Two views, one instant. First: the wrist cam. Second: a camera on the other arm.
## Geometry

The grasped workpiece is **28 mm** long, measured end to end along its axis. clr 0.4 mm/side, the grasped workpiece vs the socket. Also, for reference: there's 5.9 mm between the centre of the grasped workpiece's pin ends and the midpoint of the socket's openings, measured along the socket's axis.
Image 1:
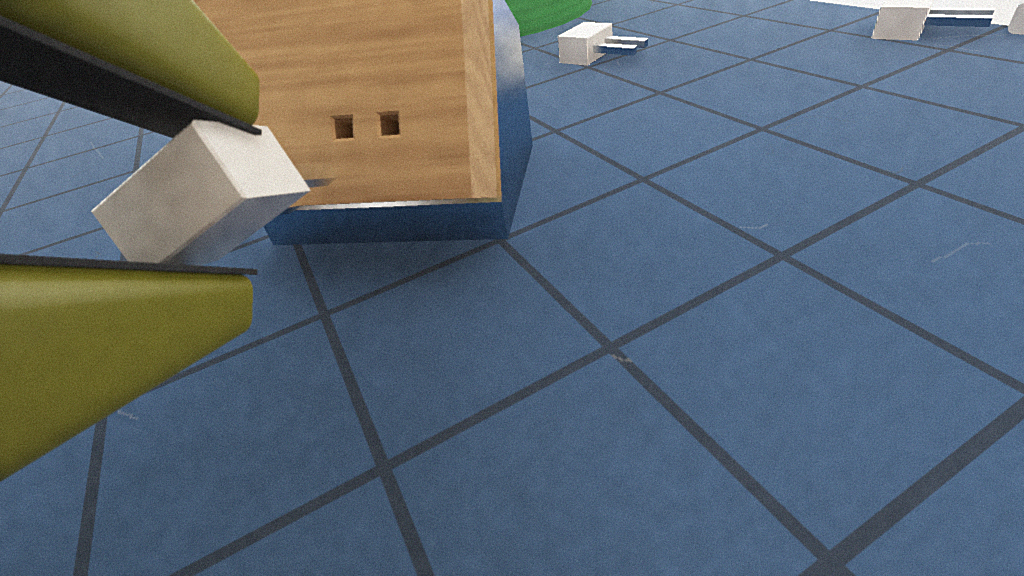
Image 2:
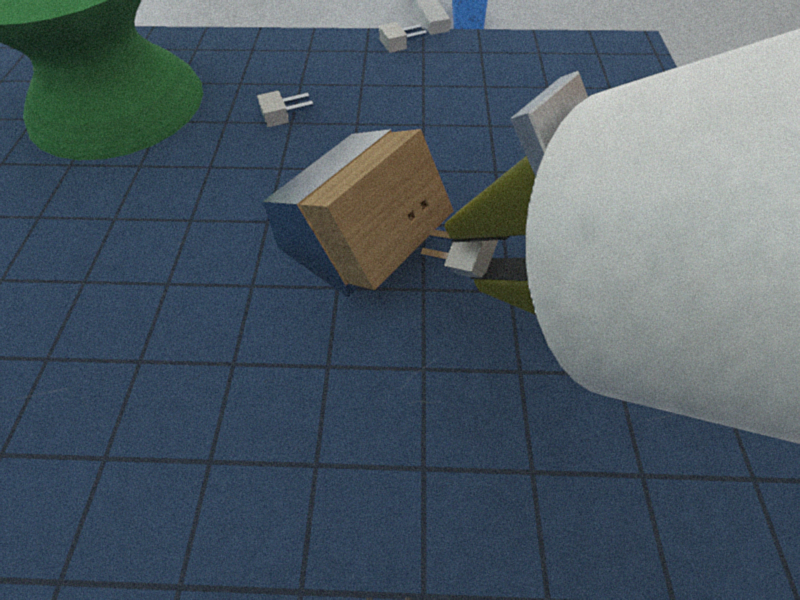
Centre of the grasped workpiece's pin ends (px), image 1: (309, 189)
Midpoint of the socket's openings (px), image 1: (365, 126)
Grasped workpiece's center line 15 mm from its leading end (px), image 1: (245, 196)
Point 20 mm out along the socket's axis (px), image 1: (288, 105)
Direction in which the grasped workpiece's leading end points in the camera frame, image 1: [0.18, -0.24, 0.95]
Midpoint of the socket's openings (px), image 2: (418, 210)
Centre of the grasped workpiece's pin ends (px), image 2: (427, 242)
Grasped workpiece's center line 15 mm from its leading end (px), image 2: (457, 248)
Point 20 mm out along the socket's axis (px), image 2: (457, 213)
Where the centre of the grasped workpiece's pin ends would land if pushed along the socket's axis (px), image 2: (416, 241)
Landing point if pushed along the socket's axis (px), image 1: (330, 189)
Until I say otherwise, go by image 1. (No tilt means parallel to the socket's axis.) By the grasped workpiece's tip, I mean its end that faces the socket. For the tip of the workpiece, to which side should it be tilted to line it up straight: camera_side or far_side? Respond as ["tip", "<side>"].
["tip", "camera_side"]
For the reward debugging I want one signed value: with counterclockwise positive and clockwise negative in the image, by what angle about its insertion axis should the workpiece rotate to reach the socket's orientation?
-30°
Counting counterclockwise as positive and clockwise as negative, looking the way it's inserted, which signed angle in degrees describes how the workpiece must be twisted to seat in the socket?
-30°
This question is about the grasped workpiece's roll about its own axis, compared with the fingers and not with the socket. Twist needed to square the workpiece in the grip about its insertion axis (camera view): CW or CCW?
CW
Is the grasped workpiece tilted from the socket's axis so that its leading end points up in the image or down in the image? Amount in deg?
4° up
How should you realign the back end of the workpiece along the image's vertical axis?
Tilt it up
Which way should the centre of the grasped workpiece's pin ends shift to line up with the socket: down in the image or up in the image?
Up
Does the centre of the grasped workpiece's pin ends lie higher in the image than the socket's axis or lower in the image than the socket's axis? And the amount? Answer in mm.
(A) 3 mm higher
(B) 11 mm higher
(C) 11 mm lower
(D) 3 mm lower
C
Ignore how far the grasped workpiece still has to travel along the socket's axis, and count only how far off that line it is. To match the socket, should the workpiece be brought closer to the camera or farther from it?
Closer
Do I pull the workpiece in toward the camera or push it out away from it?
Pull it in toward the camera, 5 mm.
